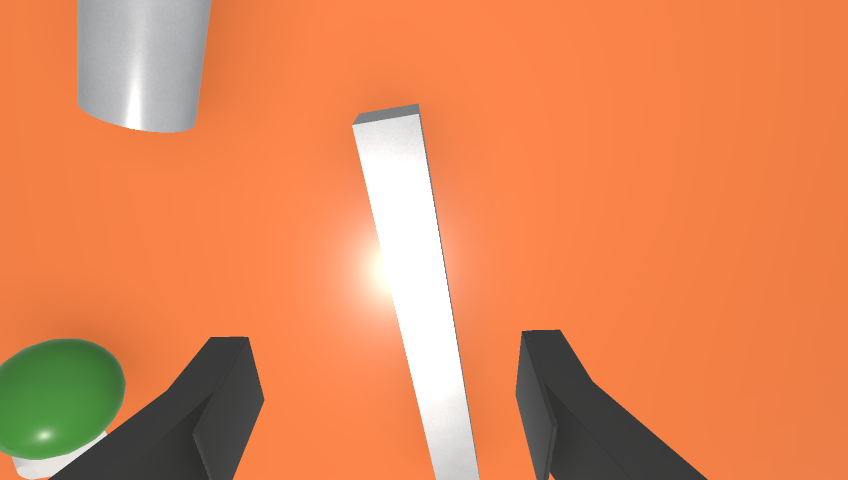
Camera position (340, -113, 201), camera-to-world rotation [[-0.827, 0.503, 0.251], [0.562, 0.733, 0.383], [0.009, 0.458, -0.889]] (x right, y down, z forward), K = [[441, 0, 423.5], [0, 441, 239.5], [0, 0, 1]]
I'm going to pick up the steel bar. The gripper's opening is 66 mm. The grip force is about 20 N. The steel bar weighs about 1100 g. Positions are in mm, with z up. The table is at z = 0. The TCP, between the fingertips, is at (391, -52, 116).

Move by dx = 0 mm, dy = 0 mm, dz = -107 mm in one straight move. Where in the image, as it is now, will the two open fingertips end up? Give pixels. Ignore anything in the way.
(332, 205) and (472, 202)

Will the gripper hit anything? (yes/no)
no

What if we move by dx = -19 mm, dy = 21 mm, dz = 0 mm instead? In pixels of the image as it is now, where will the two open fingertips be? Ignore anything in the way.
(367, 389) and (620, 383)

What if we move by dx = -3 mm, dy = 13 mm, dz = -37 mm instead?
(327, 311) and (523, 307)

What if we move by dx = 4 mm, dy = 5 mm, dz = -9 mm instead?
(271, 361) and (508, 356)
